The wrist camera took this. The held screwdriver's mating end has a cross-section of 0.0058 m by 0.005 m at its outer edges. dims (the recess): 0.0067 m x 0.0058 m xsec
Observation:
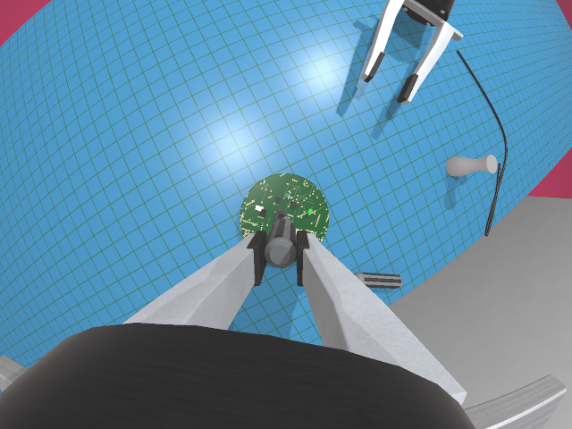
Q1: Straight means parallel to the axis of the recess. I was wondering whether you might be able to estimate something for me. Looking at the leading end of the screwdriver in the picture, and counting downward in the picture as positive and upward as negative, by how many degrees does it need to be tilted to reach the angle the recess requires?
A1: +3.5°

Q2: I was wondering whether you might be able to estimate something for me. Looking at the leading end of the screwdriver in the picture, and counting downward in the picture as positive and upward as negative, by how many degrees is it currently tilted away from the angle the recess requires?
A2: -3.5°

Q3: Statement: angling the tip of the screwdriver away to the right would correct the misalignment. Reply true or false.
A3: false

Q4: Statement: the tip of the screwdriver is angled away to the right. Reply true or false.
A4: true
